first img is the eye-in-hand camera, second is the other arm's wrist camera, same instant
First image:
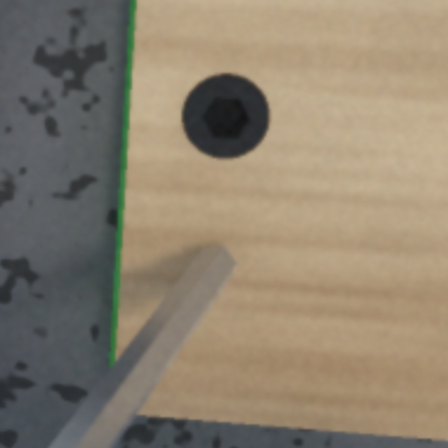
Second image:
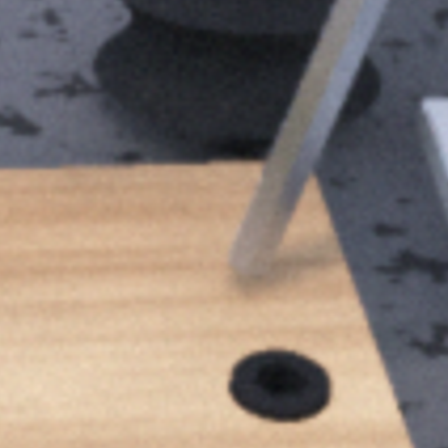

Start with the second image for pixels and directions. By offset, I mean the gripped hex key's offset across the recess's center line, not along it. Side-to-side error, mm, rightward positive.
-6 mm
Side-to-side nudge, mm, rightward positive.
6 mm
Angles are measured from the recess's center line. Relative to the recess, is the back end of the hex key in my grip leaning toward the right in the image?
Yes
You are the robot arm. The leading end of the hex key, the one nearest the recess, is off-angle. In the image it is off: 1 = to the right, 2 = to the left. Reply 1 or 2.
2
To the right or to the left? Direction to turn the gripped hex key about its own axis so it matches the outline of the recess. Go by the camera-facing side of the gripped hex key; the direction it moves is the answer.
left
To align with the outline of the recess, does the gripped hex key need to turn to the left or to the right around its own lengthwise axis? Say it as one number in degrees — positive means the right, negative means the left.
-13
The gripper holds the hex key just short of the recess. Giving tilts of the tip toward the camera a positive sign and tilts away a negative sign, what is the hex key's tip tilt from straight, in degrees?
+5°
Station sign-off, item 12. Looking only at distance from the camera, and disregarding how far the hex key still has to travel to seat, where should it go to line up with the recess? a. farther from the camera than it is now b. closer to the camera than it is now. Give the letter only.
b
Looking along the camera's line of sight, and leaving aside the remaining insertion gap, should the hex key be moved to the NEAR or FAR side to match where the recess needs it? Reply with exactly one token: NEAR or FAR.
NEAR
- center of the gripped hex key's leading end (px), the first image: (217, 262)
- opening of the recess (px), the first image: (225, 118)
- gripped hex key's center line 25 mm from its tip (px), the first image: (167, 331)
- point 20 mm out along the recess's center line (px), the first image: (231, 161)
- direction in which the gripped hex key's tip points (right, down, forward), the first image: [0.41, -0.30, 0.86]
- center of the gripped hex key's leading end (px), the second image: (246, 265)
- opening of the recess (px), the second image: (281, 378)
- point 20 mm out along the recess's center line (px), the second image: (301, 232)
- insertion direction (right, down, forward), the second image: [-0.07, 0.72, 0.69]
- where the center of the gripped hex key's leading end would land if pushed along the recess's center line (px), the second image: (245, 272)
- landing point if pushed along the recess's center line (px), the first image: (217, 260)
